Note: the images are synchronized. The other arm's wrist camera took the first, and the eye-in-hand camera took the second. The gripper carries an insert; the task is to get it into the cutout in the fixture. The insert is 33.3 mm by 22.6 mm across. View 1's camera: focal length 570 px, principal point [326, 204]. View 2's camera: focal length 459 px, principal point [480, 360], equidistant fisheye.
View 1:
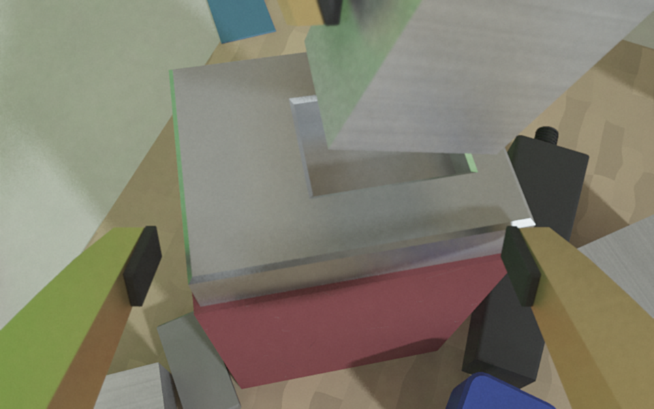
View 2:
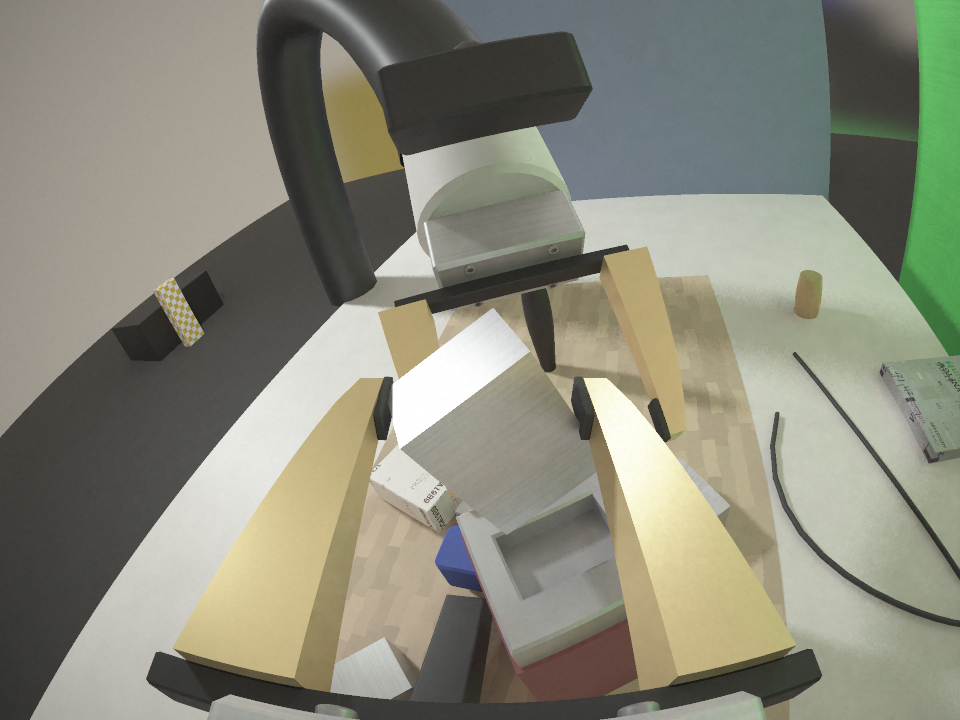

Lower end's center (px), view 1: [401, 98]
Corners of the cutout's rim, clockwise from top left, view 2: [494, 536], [592, 492], [629, 546], [522, 598]
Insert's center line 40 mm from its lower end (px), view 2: [463, 388]
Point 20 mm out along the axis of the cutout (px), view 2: [552, 507]
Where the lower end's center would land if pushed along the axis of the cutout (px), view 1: [385, 169]
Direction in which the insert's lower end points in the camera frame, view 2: [0.52, 0.64, 0.56]
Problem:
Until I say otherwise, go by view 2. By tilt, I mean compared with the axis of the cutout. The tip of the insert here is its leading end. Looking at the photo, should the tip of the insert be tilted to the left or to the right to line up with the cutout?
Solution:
To the left.
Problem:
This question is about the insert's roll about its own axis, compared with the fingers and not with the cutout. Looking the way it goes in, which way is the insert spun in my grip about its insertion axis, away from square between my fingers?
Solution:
Counterclockwise
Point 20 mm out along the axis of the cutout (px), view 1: [392, 76]
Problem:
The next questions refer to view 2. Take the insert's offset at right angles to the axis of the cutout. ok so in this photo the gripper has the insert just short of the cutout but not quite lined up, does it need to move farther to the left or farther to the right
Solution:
farther to the right
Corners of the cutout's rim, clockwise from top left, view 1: [293, 101], [440, 80], [472, 169], [313, 194]
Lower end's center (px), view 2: [540, 473]
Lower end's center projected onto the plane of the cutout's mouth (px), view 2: [551, 520]
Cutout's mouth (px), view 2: [560, 542]
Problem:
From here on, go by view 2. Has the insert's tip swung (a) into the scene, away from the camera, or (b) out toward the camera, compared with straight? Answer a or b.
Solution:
a
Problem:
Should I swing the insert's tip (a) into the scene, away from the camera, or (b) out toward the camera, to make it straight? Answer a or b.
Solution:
b
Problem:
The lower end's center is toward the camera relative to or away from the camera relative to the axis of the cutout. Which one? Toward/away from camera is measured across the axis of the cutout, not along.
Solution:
Away
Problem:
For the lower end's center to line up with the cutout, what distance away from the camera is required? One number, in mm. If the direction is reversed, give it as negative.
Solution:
-9.2
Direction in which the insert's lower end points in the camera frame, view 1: [-0.34, 0.46, 0.82]
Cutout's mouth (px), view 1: [380, 134]
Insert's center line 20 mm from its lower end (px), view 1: [461, 17]
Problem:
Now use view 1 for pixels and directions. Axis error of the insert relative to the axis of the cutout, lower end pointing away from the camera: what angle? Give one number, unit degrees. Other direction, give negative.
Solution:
-7
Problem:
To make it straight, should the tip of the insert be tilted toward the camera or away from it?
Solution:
The tip should be tilted 7° away from the camera.
